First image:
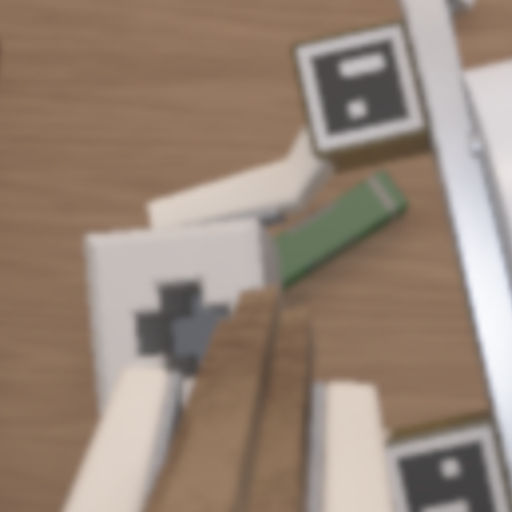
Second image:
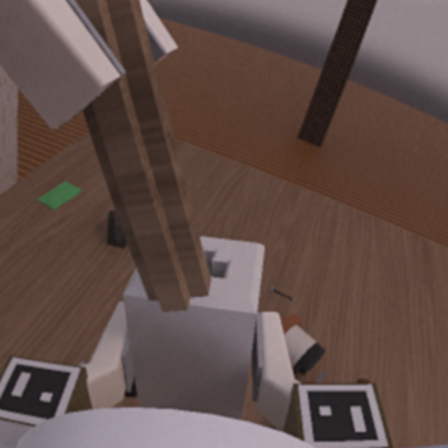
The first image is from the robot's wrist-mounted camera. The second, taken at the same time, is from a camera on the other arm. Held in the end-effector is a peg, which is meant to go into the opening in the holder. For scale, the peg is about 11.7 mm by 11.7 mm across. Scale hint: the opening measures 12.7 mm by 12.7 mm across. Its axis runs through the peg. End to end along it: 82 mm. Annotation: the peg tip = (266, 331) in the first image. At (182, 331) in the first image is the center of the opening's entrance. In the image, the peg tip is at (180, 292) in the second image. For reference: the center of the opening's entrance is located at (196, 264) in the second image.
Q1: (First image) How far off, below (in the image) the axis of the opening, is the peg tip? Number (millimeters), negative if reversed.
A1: 0

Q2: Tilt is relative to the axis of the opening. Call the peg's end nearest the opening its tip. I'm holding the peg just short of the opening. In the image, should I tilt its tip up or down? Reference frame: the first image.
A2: Down

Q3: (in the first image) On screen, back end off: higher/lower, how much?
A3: Lower, 14°

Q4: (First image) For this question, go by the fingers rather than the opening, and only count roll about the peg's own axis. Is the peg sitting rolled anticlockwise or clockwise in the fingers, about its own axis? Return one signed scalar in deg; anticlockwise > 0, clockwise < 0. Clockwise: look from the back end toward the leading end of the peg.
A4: 13

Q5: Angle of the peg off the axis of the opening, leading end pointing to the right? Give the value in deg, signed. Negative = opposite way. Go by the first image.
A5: -1
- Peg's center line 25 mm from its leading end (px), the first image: (255, 385)
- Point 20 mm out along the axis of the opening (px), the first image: (156, 329)
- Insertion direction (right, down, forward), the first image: [0.01, 0.17, 0.98]
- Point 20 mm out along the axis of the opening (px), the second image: (198, 179)
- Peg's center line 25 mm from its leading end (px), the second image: (143, 173)
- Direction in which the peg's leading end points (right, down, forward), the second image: [0.19, 0.85, 0.50]
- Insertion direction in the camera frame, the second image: [-0.05, 0.84, 0.53]
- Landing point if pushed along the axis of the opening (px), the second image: (180, 297)
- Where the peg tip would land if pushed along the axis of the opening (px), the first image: (267, 331)

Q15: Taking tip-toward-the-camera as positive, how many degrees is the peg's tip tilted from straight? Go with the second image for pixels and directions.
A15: 3 degrees
